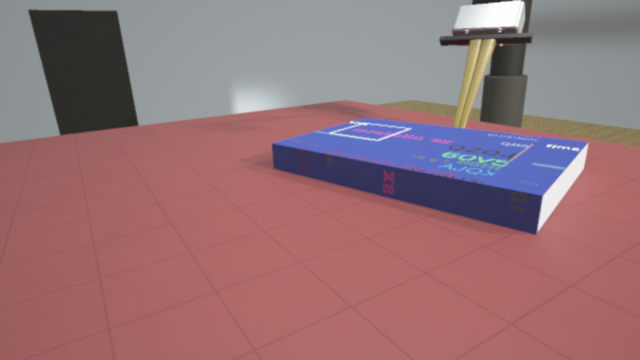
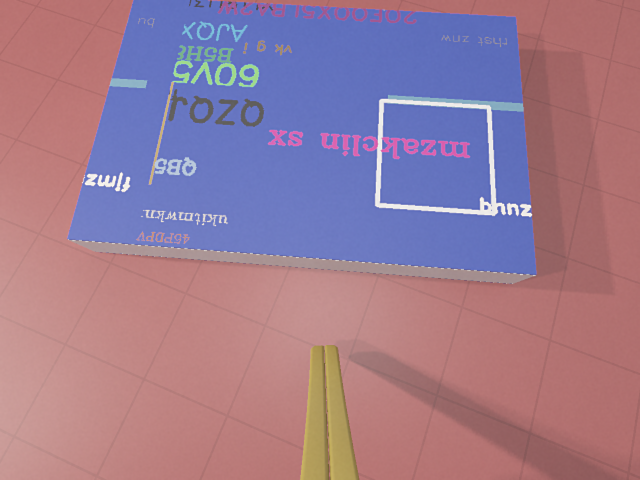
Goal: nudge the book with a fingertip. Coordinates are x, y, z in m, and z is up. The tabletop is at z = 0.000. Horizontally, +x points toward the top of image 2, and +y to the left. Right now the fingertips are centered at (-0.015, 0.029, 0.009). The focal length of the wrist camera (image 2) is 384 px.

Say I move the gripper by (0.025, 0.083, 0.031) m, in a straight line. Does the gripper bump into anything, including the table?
No.

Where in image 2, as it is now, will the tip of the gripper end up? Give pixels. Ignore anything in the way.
(106, 279)

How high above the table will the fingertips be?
0.040 m

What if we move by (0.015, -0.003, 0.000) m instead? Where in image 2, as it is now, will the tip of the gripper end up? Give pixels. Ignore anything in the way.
(331, 313)
